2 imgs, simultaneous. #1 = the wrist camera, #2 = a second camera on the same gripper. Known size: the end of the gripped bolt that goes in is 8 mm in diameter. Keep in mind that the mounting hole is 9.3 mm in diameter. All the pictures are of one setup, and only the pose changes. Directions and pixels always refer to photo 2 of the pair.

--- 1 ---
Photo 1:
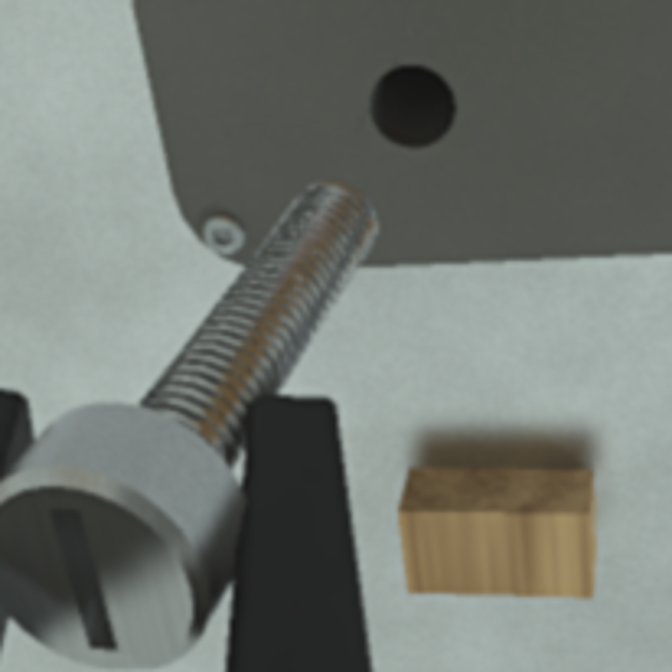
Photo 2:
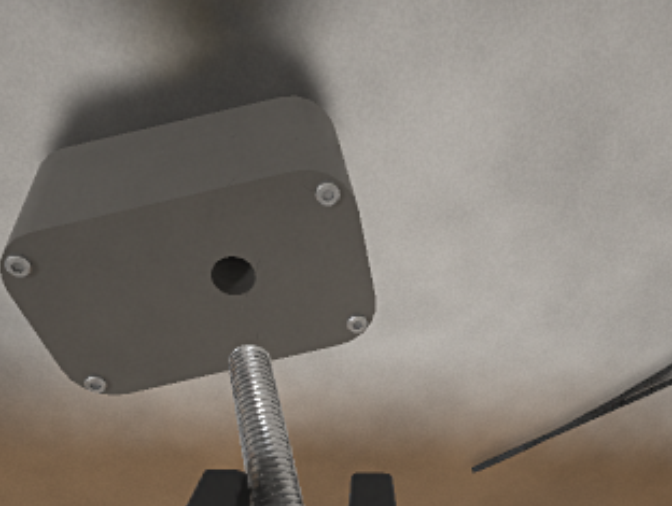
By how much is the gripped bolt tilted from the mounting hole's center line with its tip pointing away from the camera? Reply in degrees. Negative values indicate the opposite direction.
1
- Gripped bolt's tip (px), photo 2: x=249, y=360
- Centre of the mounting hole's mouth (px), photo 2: x=233, y=276
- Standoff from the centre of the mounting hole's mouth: 29 mm

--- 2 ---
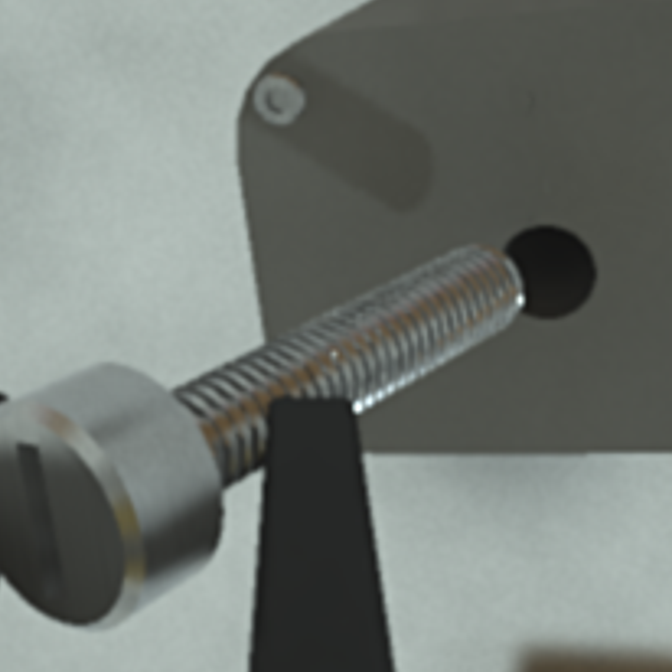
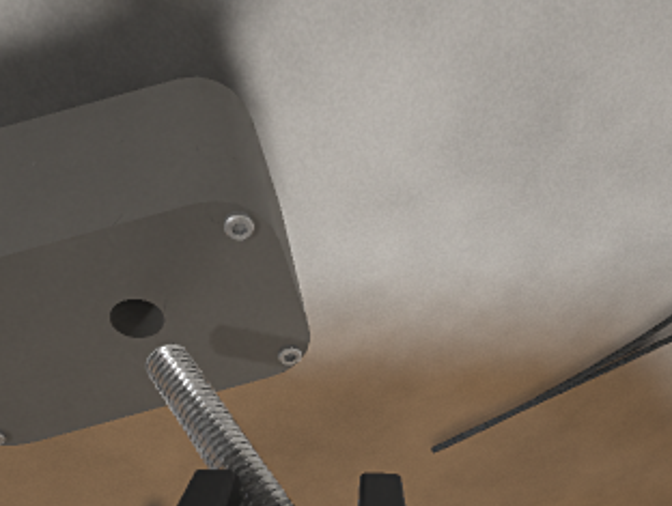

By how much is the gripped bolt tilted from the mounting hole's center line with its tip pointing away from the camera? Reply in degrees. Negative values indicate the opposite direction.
6
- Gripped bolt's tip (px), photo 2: x=166, y=360
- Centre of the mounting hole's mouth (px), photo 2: x=137, y=319
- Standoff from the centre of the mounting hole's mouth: 10 mm
